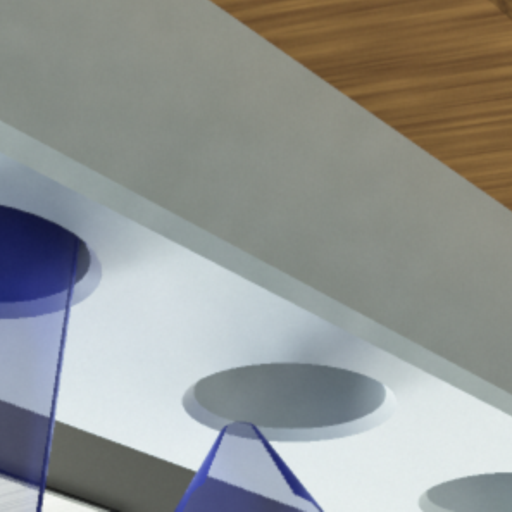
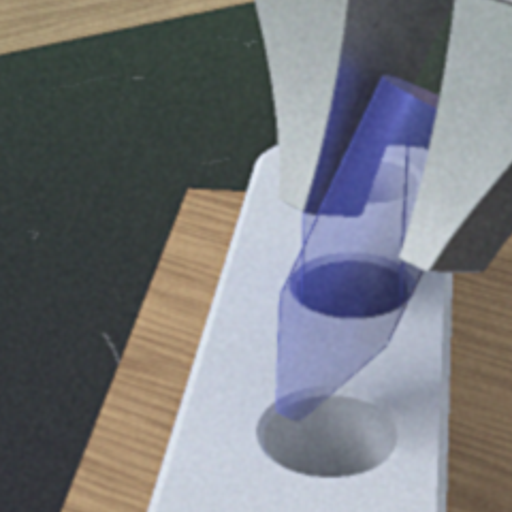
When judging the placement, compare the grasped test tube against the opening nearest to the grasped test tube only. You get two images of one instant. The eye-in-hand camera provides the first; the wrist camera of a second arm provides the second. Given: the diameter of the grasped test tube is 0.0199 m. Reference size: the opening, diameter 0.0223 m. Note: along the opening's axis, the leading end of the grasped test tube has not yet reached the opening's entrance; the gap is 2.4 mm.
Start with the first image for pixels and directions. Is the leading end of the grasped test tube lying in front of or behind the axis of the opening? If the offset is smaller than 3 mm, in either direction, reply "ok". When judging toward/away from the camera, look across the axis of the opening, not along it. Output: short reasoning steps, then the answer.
The first image: tip at [239, 437], opening at [289, 405]
The second image: tip at [288, 413], opening at [330, 429]
Let g be the gap along the axis, d the offset away from the first image's camera, and s the offset to the right in the first image
s ≈ -5.7 mm
In the first image it looks 3.7 mm out along the axis: 0.94 g + 0.35 d + 0.01 s = 3.7
In the second image it looks -7.1 mm across the axis (right is positive): -0.73 d + 0.68 s = -7.1
Solving: g = 2.4 mm, d = 4.4 mm
Answer: Behind

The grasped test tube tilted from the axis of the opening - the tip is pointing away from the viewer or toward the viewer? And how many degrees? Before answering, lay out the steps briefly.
If it were straight, the grasped test tube would be seen about 71° from end-on
It's seen about 43° from end-on
Its tail end leans 71 - 43 = 28° toward the viewer, so its tip points away from the viewer
Answer: 28 degrees away

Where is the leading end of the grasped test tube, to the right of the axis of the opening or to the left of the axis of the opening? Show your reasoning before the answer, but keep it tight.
Tip at [239, 437], opening at [289, 405]
Gap along the axis ≈ 2.4 mm
Pushed straight in, it lands at [240, 417]
Its miss has a component of 48.9 px to the left
Scale that way ≈ 8.59 px/mm
Offset = 48.9 / 8.59 = 5.7 mm
Answer: Left

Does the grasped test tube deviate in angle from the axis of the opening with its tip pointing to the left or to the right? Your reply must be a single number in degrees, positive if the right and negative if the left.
-5
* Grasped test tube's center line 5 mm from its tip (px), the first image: [241, 469]
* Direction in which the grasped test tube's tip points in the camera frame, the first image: [-0.12, -0.40, 0.91]
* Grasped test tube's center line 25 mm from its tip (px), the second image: [352, 280]
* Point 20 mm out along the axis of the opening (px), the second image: [332, 328]
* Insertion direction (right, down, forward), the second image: [-0.05, 0.90, 0.43]
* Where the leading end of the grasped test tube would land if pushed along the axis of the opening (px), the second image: [288, 425]
